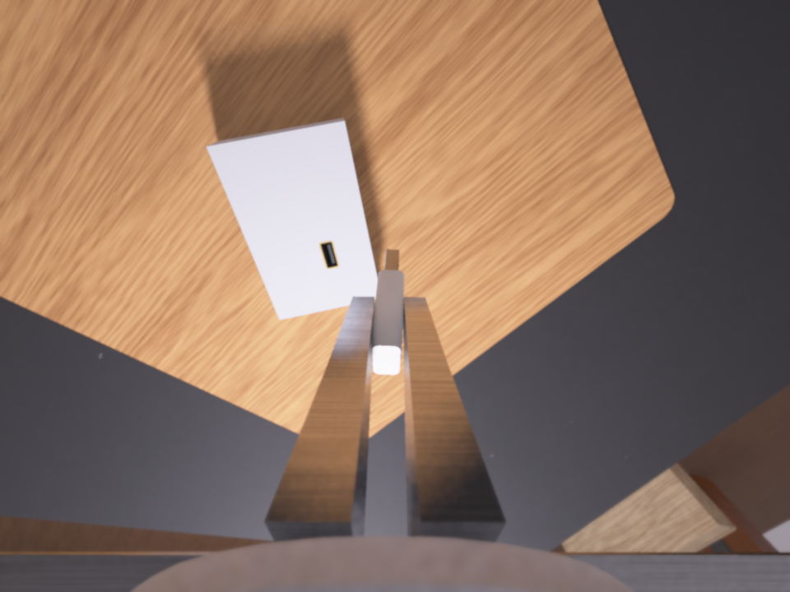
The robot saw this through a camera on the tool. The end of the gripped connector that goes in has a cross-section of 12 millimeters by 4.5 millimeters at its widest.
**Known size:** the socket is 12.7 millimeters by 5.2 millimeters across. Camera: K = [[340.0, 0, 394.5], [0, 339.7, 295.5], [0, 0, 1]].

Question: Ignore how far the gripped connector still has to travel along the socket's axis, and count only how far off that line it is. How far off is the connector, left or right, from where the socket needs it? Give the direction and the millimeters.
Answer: 24.3 mm right

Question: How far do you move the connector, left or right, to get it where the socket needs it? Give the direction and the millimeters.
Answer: 24.3 mm left

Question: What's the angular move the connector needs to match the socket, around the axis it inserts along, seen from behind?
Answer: 9 degrees counterclockwise

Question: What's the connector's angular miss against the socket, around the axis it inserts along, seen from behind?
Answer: 9 degrees clockwise

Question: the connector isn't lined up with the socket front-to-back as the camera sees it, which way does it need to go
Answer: back, away from the camera

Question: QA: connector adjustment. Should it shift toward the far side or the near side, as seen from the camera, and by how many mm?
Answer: Far side, 12.3 mm

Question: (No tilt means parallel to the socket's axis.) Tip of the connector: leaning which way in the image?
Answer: Right

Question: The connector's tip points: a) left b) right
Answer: b

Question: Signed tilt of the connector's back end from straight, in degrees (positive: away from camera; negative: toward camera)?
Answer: +14°
